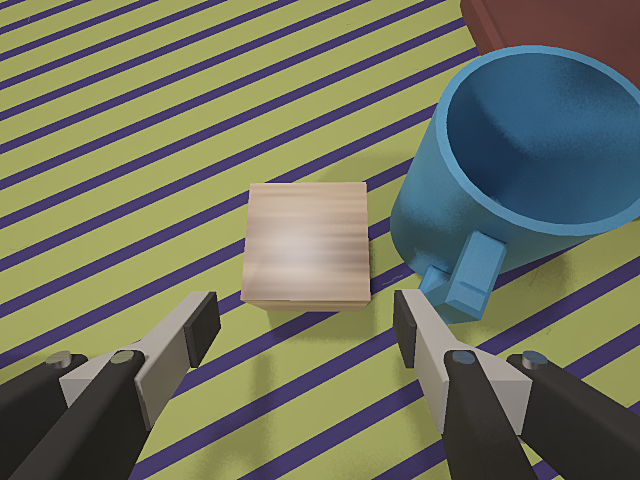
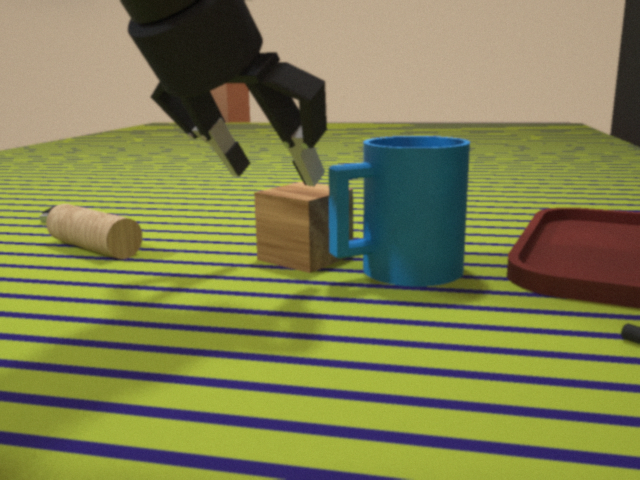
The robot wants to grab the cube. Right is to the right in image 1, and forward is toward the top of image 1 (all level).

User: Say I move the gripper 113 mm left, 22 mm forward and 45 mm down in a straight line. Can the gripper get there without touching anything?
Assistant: No
